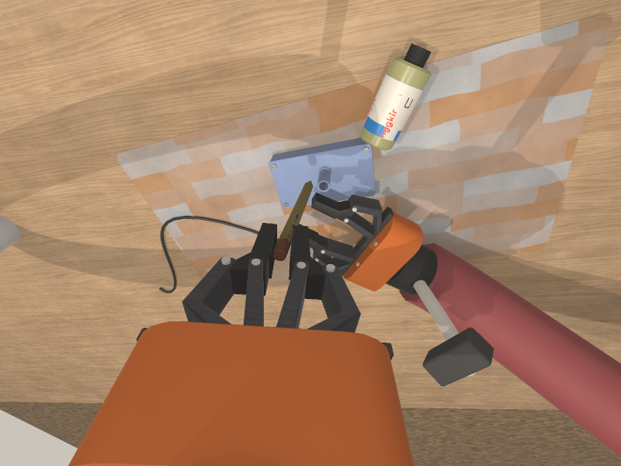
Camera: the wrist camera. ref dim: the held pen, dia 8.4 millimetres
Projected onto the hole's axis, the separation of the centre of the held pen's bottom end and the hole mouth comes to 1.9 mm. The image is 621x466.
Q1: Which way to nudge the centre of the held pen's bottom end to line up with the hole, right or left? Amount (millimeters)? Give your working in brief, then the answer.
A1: Leading end at (310, 180), hole at (323, 186)
Gap along the axis ≈ 1.9 mm
Pushed straight in, it lands at (311, 180)
Its miss has a component of 13.3 px left
Scale that way ≈ 1.02 px/mm
Offset = 13.3 / 1.02 = 13.0 mm
So: 13.0 mm right

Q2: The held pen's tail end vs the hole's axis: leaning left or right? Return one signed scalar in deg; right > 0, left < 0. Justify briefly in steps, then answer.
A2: Leading end at (310, 180)
50 mm back along its center line: (301, 201)
If it were straight, that would be at (306, 208)
The difference has a component of 4.9 px left
At about 1.22 px/mm, that's 4.9 / 1.22 = 4.0 mm
Its tail end leans asin(4.0 / 50) = 5° that way, so its leading end points right
So: -5

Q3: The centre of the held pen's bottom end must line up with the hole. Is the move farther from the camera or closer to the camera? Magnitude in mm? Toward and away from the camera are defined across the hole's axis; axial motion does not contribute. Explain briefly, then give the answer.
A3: Leading end at (310, 180), hole at (323, 186)
Gap along the axis ≈ 1.9 mm
Pushed straight in, it lands at (311, 180)
Its miss has a component of 4.8 px closer to the camera
Scale that way ≈ 0.92 px/mm
Offset = 4.8 / 0.92 = 5.2 mm
So: 5.2 mm farther

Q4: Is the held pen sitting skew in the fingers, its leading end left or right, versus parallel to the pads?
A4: right

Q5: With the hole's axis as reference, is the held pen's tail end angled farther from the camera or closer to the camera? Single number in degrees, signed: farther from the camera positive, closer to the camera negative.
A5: -6

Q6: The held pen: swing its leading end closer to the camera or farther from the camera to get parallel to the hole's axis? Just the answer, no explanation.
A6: closer
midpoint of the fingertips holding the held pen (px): (284, 236)
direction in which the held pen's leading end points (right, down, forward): [0.15, -0.50, 0.85]
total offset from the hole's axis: 14.1 mm
